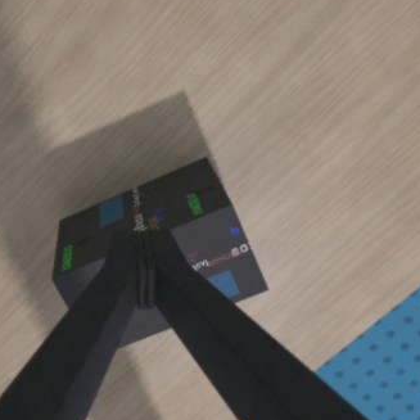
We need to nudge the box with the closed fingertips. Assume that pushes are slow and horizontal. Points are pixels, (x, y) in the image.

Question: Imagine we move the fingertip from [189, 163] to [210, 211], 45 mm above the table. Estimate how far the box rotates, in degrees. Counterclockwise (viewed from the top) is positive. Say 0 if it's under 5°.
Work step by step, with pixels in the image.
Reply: In the image, it goes mostly down.
The center of mass is at [154, 251]. Projected to the push's height, it's at [155, 257].
The push's line passes right of the center of mass.
Pushing down, right of the center of mass, turns it clockwise.
Answer: -18
